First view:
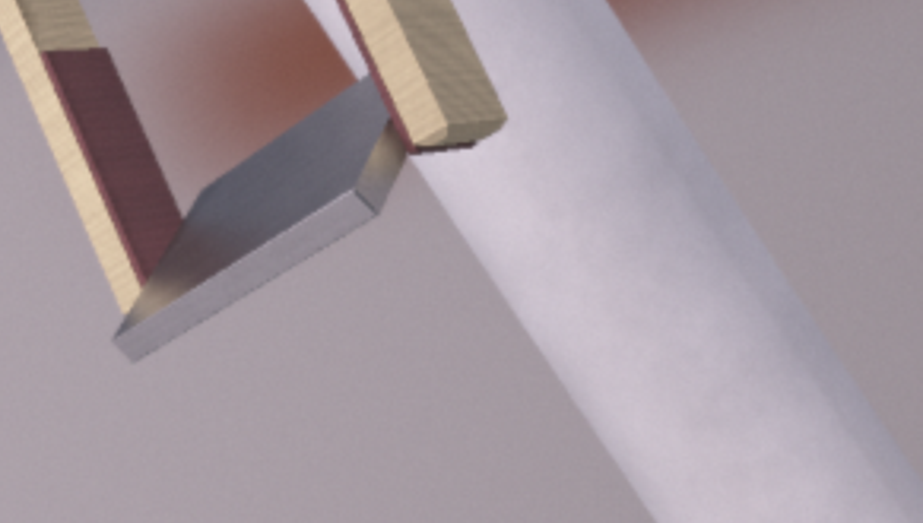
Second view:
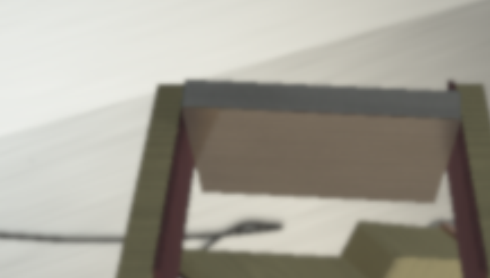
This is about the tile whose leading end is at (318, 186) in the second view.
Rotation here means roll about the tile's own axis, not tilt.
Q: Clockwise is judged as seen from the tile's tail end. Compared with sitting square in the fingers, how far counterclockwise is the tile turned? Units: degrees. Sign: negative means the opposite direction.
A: -2

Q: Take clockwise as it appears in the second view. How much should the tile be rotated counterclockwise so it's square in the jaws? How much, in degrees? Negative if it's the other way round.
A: 2

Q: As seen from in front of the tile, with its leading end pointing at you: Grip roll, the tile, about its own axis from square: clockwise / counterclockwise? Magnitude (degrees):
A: counterclockwise, 2°
